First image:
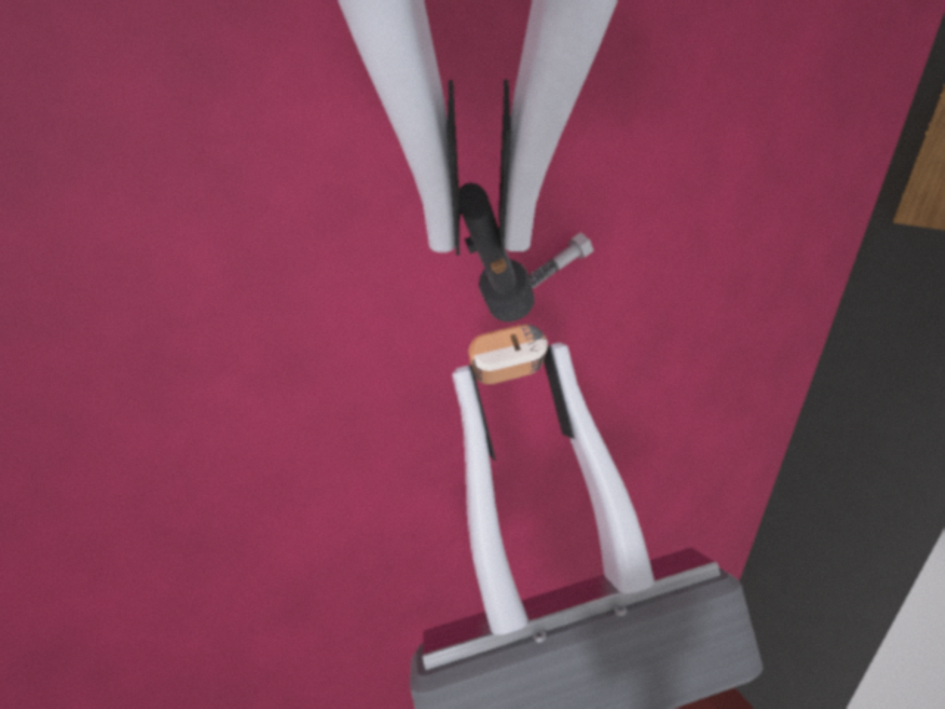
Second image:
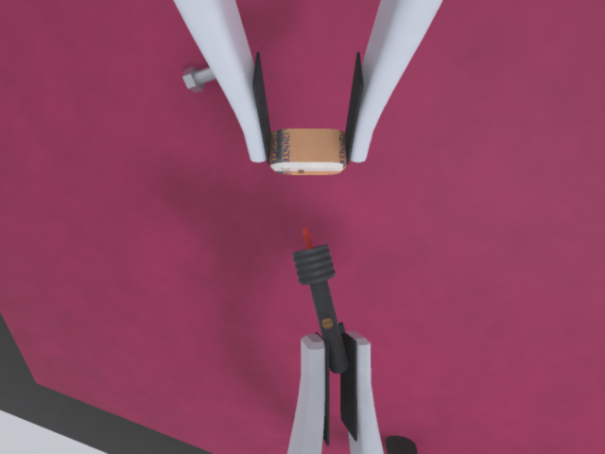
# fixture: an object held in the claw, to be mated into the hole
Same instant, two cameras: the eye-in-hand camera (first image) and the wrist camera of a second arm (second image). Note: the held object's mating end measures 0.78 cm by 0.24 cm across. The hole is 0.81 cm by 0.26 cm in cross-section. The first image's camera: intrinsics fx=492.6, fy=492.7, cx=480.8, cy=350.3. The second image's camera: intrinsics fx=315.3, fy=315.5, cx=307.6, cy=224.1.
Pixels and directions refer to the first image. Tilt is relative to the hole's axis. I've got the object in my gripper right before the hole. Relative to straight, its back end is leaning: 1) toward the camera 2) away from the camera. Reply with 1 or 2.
1

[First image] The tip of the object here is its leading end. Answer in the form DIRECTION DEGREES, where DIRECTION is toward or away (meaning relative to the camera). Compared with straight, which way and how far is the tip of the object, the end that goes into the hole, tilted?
away 4

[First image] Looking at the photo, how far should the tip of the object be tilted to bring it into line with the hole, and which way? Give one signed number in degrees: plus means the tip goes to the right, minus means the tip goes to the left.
-13°

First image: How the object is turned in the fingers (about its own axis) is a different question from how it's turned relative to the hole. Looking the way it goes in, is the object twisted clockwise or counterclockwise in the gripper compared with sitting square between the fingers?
It's twisted counterclockwise in the gripper.

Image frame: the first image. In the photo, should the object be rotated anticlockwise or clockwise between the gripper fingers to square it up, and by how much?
It should be rotated 19° clockwise between the fingers.

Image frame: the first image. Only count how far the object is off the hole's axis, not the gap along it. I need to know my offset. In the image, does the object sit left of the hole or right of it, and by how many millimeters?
Left of it, 1.6 mm
